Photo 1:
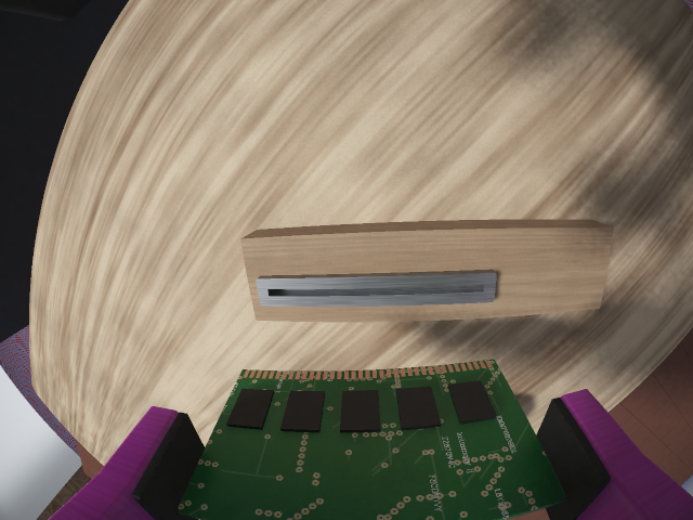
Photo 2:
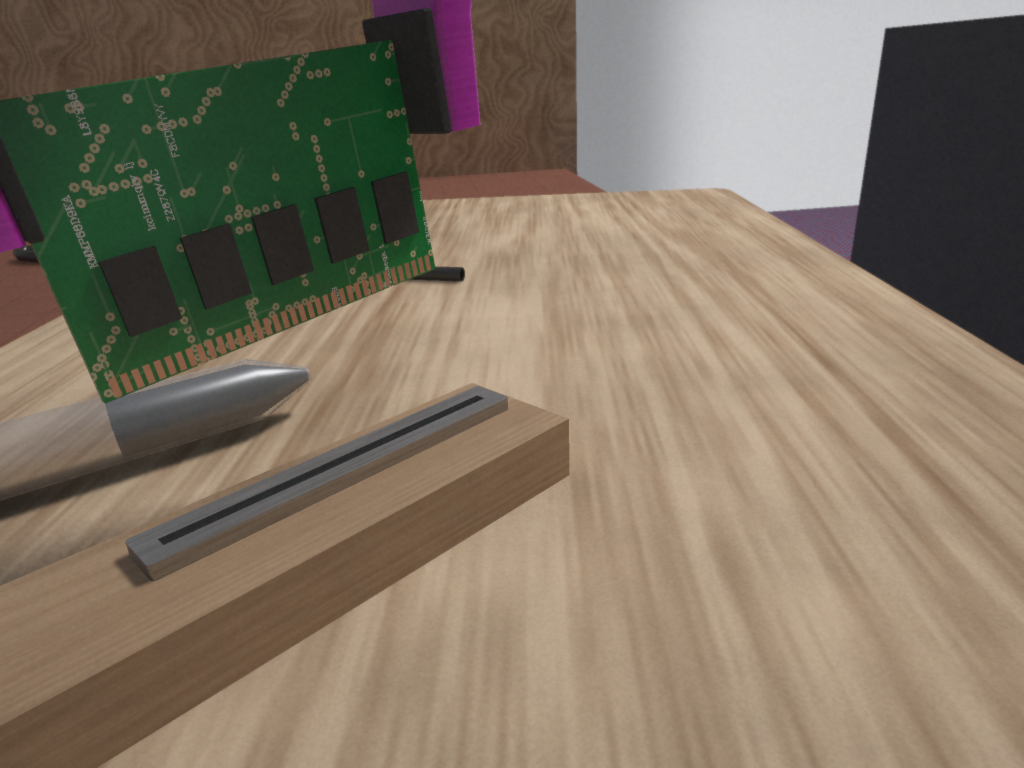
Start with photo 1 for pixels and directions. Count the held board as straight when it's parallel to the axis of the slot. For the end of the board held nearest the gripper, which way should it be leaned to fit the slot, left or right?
left

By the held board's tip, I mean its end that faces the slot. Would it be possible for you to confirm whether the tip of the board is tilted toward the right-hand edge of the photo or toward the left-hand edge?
It is tilted toward the left-hand edge.

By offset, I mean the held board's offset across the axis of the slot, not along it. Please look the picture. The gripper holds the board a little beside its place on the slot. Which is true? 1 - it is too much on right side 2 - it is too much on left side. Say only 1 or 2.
1

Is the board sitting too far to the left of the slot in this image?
No

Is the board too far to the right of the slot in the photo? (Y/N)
Y

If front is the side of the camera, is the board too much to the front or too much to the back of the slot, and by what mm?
Too much to the back, 13.8 mm.
